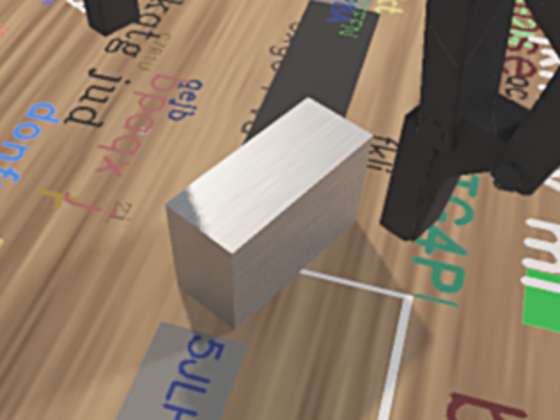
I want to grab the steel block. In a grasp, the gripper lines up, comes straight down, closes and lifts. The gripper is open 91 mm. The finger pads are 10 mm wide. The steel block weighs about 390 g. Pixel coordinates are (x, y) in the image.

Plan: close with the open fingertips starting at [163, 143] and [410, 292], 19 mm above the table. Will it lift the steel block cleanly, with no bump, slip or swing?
Yes.
